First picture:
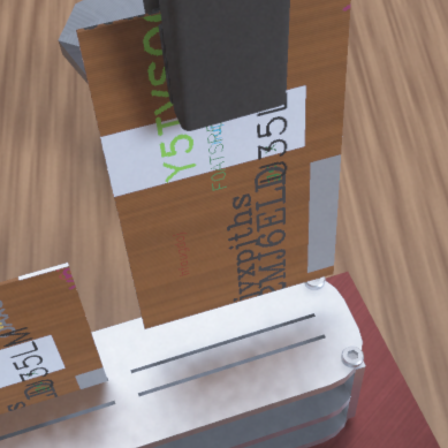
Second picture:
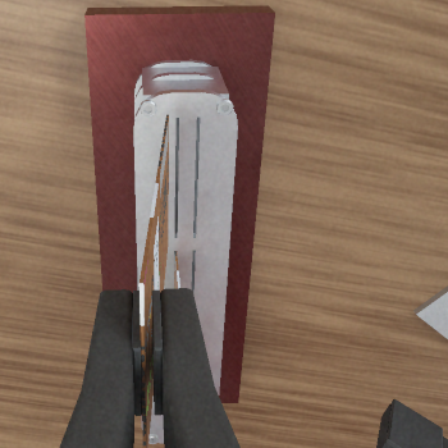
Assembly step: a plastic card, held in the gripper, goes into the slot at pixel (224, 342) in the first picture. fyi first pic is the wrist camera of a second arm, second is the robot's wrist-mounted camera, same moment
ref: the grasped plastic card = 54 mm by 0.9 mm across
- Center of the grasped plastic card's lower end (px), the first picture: (240, 300)
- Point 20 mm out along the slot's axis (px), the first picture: (221, 302)
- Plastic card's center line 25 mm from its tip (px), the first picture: (235, 234)
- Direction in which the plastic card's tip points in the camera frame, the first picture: [0.05, 0.60, 0.80]
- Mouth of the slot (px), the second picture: (176, 181)
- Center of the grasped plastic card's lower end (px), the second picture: (167, 182)
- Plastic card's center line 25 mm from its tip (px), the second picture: (162, 221)
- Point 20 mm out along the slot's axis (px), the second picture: (180, 210)
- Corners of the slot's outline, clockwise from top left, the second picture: (176, 120), (179, 120), (177, 236), (174, 236)
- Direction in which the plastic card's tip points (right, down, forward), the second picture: [0.08, -0.43, 0.90]
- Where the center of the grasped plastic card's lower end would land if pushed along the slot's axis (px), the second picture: (166, 167)
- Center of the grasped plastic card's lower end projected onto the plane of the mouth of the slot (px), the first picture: (241, 324)
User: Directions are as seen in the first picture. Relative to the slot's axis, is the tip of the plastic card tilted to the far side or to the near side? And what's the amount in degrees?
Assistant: Near side, 6°
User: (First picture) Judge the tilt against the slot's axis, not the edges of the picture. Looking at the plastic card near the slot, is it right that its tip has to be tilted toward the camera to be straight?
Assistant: No
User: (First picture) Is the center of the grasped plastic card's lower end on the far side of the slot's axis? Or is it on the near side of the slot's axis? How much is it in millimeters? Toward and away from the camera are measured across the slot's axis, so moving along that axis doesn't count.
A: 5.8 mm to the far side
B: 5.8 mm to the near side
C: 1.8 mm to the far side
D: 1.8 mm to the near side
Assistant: A
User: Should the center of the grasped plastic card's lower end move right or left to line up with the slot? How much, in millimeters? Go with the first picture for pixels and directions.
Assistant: Left, 5.1 mm
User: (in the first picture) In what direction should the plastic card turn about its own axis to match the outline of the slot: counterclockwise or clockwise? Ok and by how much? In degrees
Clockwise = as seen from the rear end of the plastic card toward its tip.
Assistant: 0°
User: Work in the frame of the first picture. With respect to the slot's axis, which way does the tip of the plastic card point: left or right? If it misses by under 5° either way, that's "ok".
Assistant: ok
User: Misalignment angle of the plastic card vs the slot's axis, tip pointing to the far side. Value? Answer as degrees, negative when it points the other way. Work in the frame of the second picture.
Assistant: 1
